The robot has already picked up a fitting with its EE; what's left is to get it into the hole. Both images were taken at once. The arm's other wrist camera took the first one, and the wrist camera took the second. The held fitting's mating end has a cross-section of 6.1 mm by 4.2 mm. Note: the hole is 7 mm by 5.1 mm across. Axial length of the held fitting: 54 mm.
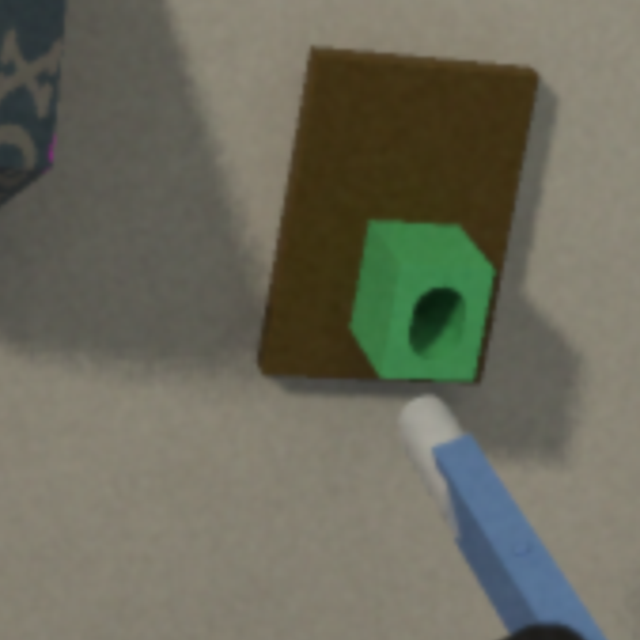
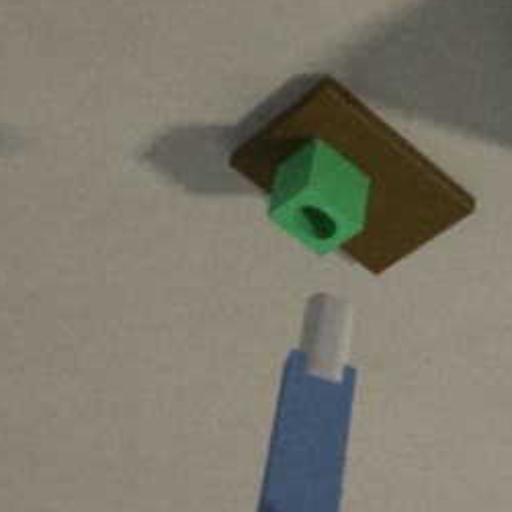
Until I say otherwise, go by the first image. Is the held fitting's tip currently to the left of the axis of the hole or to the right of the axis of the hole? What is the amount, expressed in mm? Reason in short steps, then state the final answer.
Tip at [425, 429], hole at [437, 323]
Gap along the axis ≈ 21.0 mm
Pushed straight in, it lands at [360, 324]
Its miss has a component of 78.0 px to the left
Scale that way ≈ 11.03 px/mm
Offset = 78.0 / 11.03 = 7.1 mm
Final answer: 7.1 mm left
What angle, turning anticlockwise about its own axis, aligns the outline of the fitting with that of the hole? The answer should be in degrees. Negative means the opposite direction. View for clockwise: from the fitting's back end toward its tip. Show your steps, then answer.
Across its tip, its midline runs from [400, 438] to [450, 420]
Matched to the hole, that would run from [400, 428] to [450, 430]
So it's rolled about 23° anticlockwise
Final answer: -23
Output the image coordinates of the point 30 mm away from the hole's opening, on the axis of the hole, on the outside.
[547, 478]
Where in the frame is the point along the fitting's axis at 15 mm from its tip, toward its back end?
[482, 519]
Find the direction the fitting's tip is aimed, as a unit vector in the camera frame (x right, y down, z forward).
[-0.33, -0.22, 0.92]
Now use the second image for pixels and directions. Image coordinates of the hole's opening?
[314, 222]
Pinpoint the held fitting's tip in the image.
[329, 305]
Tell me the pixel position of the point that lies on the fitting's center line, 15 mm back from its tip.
[315, 398]
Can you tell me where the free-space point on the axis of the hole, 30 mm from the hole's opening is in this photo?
[285, 385]
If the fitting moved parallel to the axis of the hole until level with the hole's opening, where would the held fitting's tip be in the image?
[346, 196]
